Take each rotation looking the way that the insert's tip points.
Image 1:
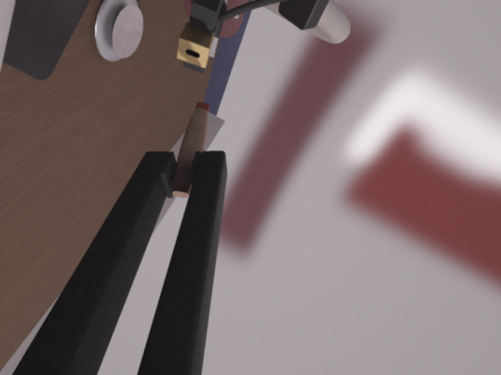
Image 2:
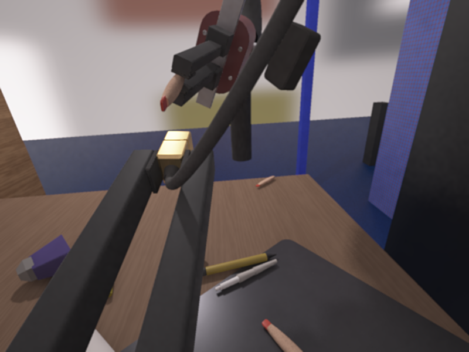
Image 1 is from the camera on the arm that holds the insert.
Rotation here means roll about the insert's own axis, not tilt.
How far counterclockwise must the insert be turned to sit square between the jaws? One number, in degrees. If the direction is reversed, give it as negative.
19

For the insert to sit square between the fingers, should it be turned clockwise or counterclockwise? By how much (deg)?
counterclockwise, 19°
